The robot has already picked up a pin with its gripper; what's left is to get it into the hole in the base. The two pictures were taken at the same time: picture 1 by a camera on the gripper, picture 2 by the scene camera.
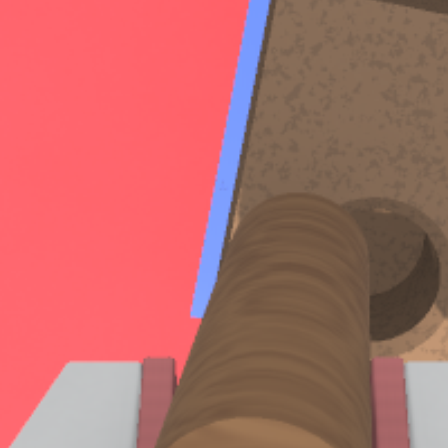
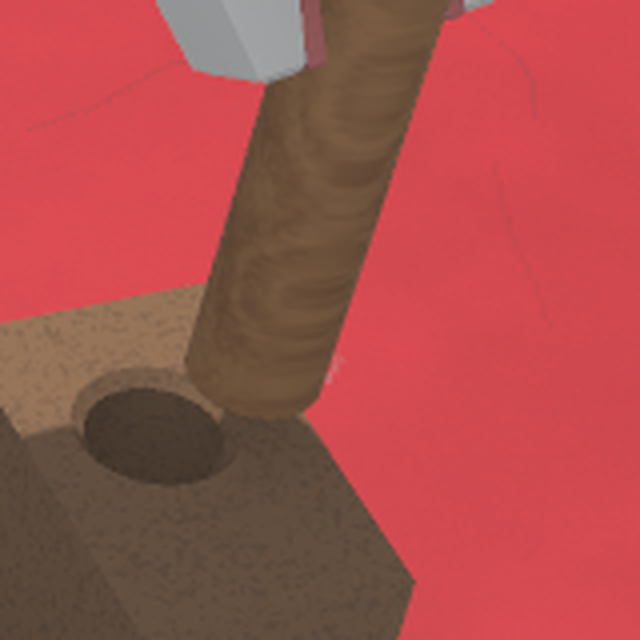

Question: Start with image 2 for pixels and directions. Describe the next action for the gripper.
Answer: Swing the pin's tail end 3 deg left, pivoting on its tip. Shift the pin 8.0 mm left and 3.1 mm toward the camera. Then slide it straight in.
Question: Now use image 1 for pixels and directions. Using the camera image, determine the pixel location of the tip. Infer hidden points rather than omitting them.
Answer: x=298, y=259
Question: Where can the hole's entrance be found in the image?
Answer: x=373, y=280
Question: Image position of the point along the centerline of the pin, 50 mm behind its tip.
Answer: x=269, y=432
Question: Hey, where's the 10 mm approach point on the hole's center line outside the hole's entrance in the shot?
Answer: x=379, y=306
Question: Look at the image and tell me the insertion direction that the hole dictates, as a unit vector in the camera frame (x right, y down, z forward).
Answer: [0.00, -0.32, 0.95]
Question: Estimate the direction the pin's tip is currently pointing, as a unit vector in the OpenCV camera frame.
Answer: [0.06, -0.32, 0.95]
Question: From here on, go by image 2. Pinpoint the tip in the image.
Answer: x=250, y=381
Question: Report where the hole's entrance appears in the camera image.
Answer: x=156, y=425
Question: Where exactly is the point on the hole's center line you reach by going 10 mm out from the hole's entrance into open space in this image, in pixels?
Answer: x=174, y=349
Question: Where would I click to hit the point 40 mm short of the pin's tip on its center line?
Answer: x=354, y=51
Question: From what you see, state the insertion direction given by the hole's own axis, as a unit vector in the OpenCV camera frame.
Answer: [-0.07, 0.62, 0.79]
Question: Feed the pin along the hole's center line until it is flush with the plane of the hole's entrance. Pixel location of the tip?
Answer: x=239, y=422
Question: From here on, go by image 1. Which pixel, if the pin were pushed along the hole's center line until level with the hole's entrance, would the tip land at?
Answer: x=297, y=246
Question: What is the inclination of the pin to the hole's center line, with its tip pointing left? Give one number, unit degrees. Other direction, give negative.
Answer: -3
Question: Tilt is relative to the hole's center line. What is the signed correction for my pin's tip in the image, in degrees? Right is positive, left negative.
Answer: -3°
